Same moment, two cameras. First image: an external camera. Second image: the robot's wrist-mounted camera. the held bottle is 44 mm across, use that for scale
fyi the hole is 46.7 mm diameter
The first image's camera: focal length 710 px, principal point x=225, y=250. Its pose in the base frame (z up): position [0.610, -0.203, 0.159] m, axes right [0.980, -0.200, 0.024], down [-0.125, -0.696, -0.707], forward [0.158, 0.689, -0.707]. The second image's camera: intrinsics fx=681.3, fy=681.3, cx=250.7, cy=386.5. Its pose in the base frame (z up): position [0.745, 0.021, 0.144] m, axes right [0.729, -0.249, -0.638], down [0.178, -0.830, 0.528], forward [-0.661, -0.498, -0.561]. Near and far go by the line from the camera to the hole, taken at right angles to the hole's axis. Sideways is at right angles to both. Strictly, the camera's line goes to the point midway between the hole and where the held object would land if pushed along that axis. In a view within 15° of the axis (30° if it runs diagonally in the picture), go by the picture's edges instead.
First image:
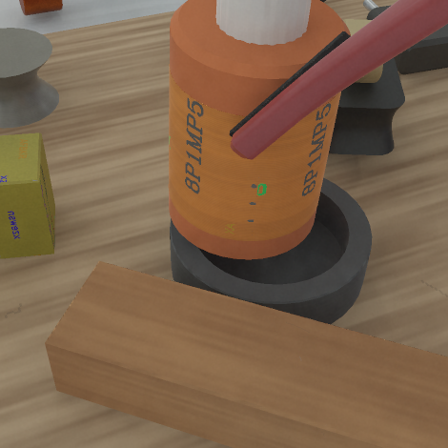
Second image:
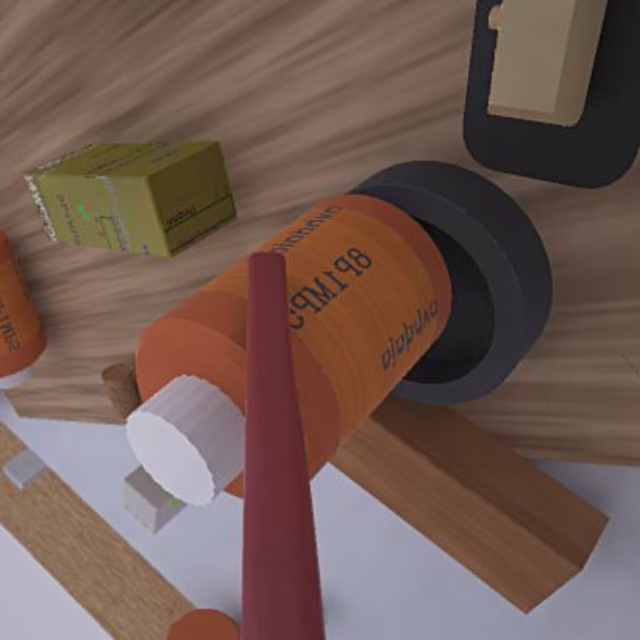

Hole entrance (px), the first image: x=270, y=226
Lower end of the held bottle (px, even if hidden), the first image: x=241, y=211
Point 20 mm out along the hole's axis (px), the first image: x=275, y=173
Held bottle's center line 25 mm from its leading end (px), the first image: x=248, y=144
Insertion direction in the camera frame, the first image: [-0.02, 0.71, 0.71]
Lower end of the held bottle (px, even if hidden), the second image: x=371, y=276
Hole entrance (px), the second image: x=403, y=303
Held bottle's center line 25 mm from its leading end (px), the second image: x=315, y=327
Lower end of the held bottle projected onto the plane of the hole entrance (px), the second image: x=373, y=275
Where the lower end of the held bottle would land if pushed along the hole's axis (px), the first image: x=241, y=213
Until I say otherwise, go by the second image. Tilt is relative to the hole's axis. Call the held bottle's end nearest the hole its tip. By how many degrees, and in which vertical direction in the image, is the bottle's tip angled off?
2° up
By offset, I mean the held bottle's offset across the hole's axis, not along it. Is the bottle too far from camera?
Yes
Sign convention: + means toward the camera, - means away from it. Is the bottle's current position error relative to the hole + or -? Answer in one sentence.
The error is -.
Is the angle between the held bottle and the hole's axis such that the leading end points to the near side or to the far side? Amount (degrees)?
1 degree to the far side
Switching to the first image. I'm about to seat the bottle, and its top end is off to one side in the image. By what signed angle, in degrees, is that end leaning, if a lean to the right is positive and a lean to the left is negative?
2°
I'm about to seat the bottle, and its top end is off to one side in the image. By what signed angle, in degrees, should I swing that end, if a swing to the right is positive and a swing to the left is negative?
-2°
